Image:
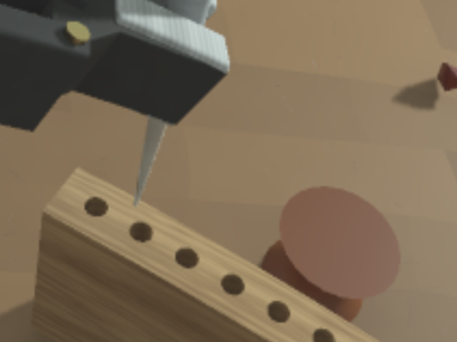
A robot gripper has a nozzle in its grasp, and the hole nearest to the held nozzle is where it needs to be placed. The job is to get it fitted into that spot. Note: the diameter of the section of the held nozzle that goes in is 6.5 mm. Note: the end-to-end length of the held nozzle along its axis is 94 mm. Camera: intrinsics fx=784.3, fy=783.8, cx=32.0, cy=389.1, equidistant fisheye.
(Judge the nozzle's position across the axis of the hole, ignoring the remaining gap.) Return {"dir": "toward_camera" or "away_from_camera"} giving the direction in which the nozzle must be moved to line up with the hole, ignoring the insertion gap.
{"dir": "toward_camera"}

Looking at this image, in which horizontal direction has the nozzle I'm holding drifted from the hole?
To the left.
